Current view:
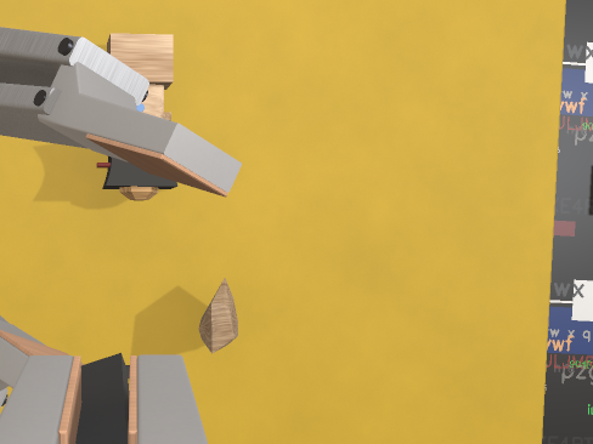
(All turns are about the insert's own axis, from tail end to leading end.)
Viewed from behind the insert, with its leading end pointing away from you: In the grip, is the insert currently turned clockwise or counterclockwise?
counterclockwise

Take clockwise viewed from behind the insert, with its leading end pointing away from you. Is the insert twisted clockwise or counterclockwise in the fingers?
counterclockwise

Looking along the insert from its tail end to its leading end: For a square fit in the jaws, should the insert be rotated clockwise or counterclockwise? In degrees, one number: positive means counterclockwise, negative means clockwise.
-18
